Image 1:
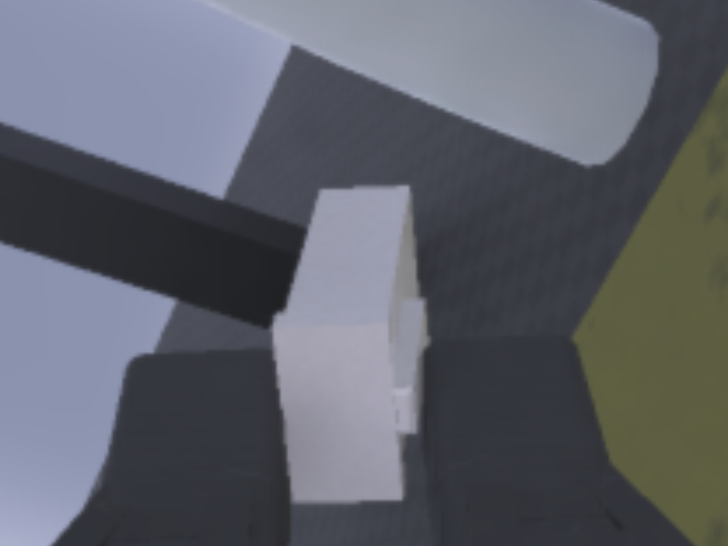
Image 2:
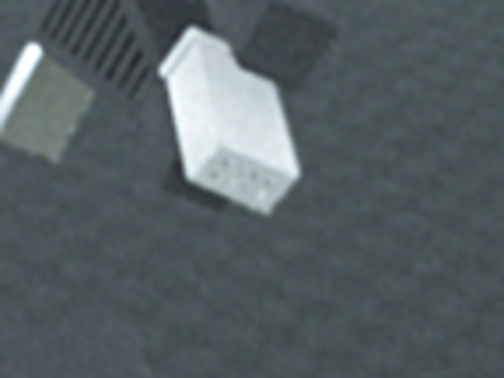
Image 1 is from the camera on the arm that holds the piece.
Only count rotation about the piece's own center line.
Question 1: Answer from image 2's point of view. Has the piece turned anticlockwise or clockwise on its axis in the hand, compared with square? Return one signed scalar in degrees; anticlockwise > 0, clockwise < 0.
-3
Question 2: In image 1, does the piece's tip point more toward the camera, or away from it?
away
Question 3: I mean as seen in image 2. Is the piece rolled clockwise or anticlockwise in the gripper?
clockwise
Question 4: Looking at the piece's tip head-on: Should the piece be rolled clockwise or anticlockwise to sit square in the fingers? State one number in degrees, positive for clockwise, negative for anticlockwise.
-3
